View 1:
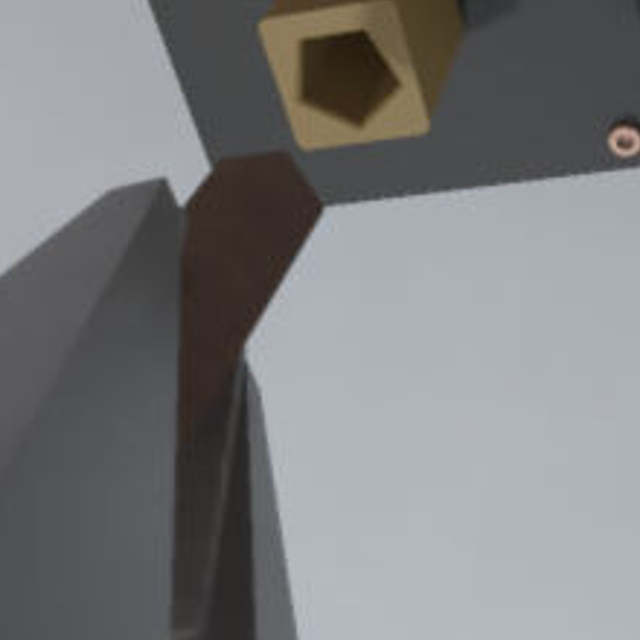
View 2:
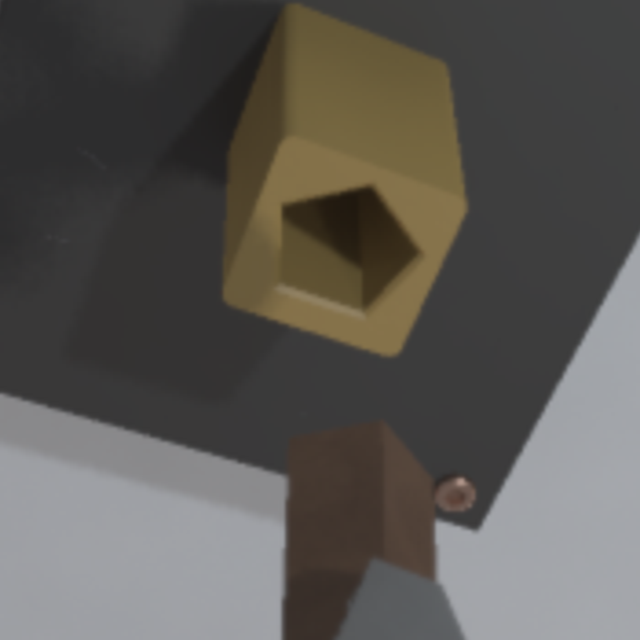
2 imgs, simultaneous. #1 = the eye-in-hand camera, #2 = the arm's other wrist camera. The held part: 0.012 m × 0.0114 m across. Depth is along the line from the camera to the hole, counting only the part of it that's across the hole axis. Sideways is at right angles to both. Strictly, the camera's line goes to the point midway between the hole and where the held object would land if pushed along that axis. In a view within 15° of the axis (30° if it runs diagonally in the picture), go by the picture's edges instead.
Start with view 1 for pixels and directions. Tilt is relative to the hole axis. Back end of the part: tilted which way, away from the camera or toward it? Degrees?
Toward the camera, 4°
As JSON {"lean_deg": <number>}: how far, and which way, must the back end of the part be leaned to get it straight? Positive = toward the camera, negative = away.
{"lean_deg": -4}
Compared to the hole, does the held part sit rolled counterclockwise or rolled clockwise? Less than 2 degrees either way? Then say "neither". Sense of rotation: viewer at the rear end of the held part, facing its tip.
neither
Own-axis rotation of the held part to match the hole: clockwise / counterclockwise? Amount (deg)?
0 degrees
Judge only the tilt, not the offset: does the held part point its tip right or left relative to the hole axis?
right
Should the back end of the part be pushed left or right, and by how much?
Right, 4°
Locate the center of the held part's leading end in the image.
(266,198)
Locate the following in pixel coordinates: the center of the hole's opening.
(344,77)
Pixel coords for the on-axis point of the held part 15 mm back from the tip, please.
(218,270)
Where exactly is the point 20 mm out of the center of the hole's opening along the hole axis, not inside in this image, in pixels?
(303,161)
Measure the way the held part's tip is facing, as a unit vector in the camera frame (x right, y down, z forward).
[0.22, -0.47, 0.86]
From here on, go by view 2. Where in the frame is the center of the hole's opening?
(343,251)
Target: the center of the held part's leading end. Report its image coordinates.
(353,476)
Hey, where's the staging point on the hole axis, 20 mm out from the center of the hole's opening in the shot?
(348,381)
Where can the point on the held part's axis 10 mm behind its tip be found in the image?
(353,568)
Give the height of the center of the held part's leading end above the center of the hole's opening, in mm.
30.3
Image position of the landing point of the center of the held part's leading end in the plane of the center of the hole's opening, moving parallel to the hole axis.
(344,269)
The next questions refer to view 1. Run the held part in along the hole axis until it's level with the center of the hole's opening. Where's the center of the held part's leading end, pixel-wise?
(335,66)
